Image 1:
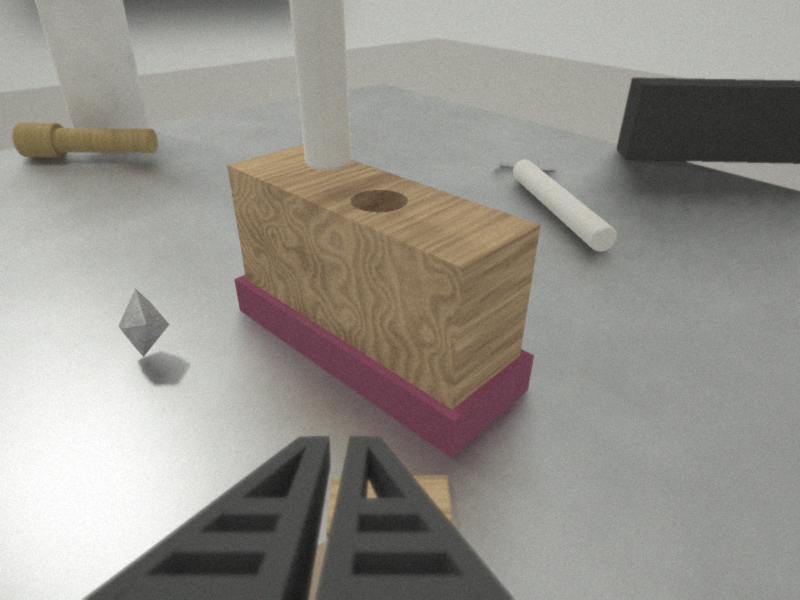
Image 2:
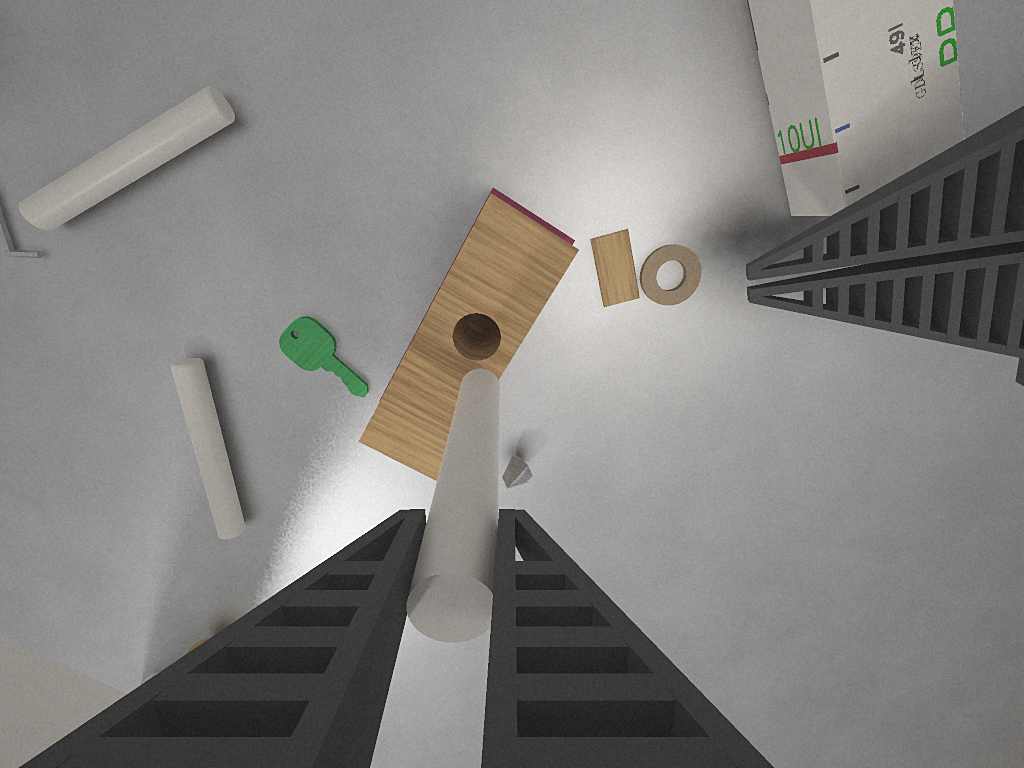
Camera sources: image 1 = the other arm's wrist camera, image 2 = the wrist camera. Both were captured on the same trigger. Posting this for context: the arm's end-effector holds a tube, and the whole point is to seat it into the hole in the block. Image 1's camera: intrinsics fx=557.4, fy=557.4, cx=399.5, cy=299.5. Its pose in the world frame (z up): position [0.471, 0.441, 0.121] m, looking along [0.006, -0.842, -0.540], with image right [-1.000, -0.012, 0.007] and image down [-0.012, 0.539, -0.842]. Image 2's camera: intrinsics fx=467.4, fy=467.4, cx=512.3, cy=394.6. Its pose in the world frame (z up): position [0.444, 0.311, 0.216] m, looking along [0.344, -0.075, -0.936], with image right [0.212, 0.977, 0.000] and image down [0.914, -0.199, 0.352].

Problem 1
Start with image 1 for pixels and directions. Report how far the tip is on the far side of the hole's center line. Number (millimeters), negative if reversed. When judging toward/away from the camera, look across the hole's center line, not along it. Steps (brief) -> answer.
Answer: Image 1: tip at (328, 162), hole at (379, 200)
Image 2: tip at (480, 386), hole at (476, 337)
Let g be the gap along the axis, d the offset away from image 1's camera, and s the offset to the right in image 1
s ≈ -13.9 mm
In image 1 it looks 10.5 mm out along the axis: 0.92 g + 0.38 d + 0.02 s = 10.5
In image 2 it looks 5.9 mm across the axis (right is positive): -0.81 d - 0.58 s = 5.9
Solving: g = 10.6 mm, d = 2.7 mm
Answer: 2.7
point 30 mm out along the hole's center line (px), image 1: (377, 91)
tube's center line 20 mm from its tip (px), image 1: (323, 88)
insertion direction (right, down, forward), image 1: [-0.01, 0.84, 0.54]
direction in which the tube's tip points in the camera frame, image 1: [0.00, 0.83, 0.56]
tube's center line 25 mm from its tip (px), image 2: (476, 415)
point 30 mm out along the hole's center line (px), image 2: (469, 362)
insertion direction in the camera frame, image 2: [0.00, -0.35, 0.94]
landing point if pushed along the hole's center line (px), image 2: (482, 376)
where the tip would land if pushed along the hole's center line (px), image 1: (330, 198)
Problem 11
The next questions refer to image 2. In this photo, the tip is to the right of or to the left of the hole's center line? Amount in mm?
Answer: 5.1 mm right
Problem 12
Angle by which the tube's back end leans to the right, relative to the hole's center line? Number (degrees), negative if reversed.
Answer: 1
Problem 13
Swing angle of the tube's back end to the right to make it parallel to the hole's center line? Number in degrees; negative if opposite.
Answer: -1
